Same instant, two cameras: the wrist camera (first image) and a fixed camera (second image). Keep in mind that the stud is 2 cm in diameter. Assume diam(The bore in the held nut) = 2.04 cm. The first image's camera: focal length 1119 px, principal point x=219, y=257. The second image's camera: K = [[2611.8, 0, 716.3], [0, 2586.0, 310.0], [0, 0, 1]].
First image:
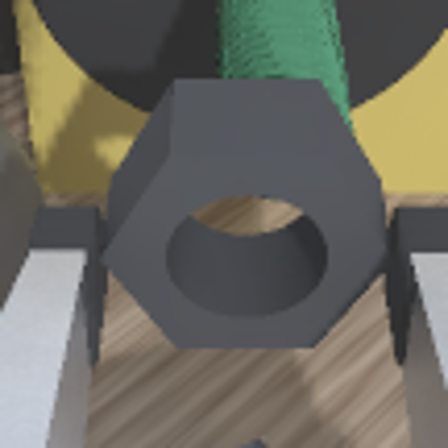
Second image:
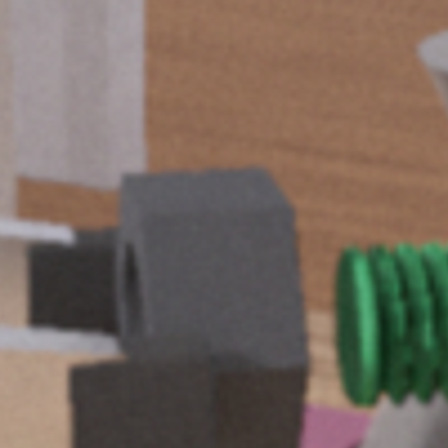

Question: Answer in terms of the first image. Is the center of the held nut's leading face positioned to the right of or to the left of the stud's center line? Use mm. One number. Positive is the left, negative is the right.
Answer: 5.8
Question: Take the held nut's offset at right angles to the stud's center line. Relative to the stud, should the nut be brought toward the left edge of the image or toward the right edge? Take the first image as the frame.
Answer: It should be brought toward the right edge.
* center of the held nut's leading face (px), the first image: x=245, y=177
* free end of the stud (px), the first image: x=285, y=149
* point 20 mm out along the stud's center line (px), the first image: x=292, y=238
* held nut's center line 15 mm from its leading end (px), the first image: x=246, y=249
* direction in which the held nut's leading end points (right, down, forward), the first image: [0.01, -0.66, 0.75]
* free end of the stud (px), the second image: x=347, y=327
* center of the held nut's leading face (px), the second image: x=282, y=317
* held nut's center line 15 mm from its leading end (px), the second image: x=152, y=326
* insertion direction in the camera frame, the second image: [0.94, -0.05, 0.33]
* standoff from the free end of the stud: 6.5 mm
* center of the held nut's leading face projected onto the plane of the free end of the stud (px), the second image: x=338, y=314
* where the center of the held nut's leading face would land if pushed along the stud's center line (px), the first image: x=244, y=150
